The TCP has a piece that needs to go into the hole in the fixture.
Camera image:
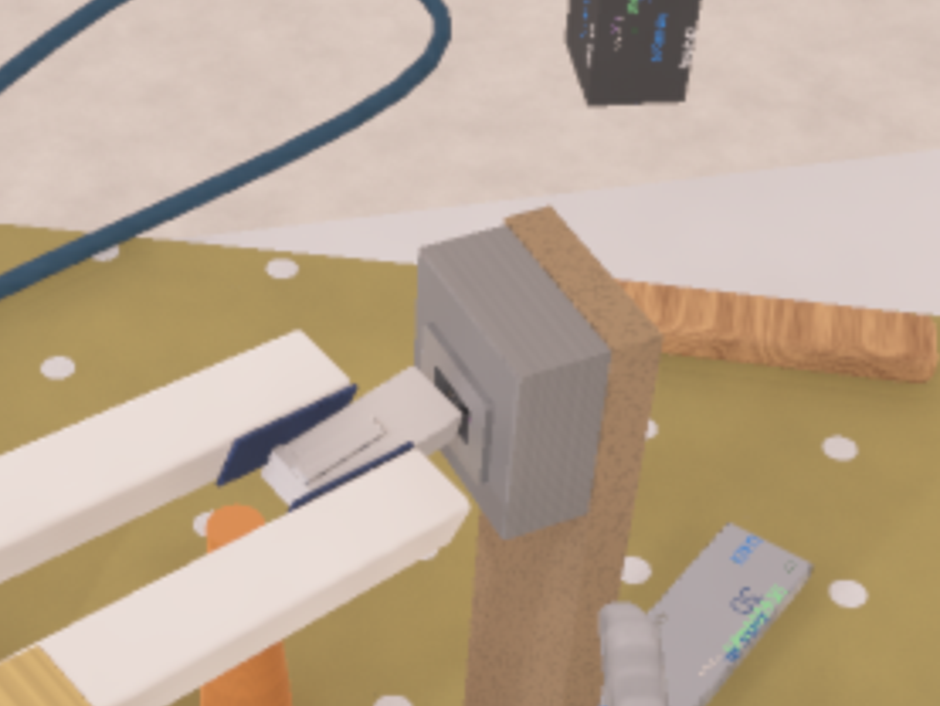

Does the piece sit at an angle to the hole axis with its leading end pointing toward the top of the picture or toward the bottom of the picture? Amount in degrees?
Up, 13.6 degrees
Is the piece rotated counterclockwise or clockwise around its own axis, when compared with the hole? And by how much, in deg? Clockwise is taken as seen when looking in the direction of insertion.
Clockwise, 15.7 degrees
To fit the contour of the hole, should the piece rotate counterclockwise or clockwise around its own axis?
Counterclockwise
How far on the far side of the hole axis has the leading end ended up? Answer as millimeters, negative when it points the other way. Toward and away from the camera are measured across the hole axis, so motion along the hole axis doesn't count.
1.1
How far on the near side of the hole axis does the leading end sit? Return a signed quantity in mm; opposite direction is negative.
-1.1
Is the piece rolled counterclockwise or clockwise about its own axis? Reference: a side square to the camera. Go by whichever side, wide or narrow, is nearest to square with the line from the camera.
Counterclockwise
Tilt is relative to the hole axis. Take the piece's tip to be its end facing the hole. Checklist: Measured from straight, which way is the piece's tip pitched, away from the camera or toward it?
The tip is pitched 13.7° away from the camera.
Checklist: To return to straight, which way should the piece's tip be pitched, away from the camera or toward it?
The tip should be pitched 13.7° toward the camera.
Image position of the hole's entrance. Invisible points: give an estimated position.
(451, 404)
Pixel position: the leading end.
(433, 402)
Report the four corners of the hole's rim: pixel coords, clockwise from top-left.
(435, 363), (470, 410), (467, 446), (433, 399)
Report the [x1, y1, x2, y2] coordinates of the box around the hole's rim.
[433, 363, 470, 446]
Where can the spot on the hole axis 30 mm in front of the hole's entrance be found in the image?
(259, 461)
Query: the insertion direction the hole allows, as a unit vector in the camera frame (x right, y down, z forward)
[0.91, -0.30, 0.29]
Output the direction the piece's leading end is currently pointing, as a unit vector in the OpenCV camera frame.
[0.72, -0.52, 0.47]
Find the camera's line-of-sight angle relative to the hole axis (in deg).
68.9 degrees
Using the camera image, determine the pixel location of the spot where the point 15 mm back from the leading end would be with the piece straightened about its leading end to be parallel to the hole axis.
(339, 429)
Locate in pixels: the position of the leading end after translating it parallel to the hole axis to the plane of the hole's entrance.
(446, 398)
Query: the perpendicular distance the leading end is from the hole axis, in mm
1.6 mm
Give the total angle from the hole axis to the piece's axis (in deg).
19.2 degrees
